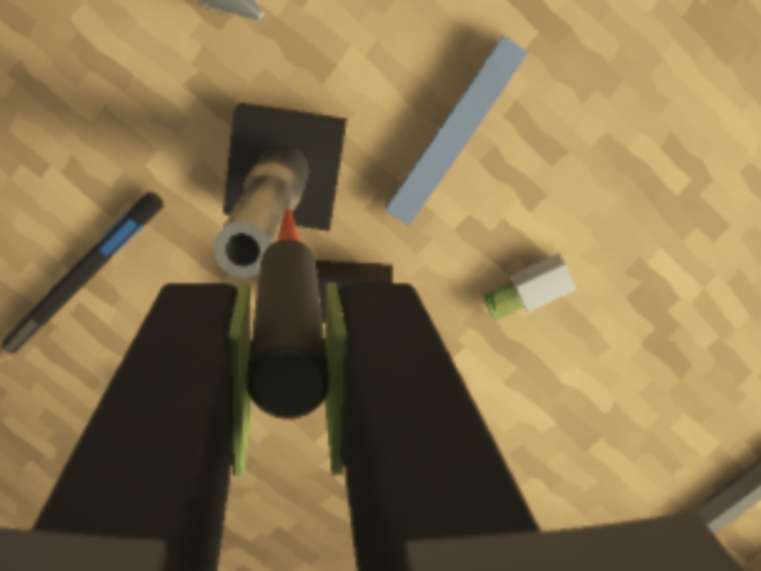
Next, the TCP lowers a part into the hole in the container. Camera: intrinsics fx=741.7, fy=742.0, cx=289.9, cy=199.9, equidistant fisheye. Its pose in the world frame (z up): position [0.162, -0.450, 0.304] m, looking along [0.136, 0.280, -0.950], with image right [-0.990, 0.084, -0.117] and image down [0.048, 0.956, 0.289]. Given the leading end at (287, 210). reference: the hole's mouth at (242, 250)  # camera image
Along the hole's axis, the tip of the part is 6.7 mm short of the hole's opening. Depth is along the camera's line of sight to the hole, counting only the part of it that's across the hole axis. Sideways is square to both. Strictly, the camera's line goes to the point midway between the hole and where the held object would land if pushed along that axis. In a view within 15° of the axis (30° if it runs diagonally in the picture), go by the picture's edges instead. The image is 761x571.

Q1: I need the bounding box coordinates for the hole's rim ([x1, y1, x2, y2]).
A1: [224, 233, 260, 266]

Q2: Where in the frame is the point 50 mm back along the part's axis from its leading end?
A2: (287, 262)

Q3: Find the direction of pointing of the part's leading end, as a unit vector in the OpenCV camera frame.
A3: [0.00, -0.20, 0.98]

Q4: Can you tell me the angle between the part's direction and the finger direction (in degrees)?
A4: 0.9°

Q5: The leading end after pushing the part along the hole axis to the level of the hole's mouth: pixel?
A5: (290, 203)

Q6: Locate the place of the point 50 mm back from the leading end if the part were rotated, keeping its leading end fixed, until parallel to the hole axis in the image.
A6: (259, 282)

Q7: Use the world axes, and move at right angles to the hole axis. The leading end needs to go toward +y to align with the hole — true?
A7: Yes

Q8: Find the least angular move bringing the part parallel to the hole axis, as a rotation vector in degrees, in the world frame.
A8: [-5, 7, 0]

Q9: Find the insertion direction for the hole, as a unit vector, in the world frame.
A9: [0.00, 0.00, -1.00]

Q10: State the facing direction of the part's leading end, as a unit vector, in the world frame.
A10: [0.13, 0.08, -0.99]

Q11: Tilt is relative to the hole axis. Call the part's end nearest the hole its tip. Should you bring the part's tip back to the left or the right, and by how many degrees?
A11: The right, 4.1°

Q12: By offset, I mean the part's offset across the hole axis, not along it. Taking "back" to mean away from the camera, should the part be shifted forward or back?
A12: back

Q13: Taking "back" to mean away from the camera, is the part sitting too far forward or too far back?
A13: too far forward

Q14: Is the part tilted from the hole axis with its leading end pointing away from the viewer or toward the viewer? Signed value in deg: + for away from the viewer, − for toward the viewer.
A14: +7.6

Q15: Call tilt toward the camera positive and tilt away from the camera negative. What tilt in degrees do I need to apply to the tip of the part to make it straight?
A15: +7.6°

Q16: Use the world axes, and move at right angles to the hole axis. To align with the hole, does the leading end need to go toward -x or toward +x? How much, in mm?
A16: +x, 15.3 mm
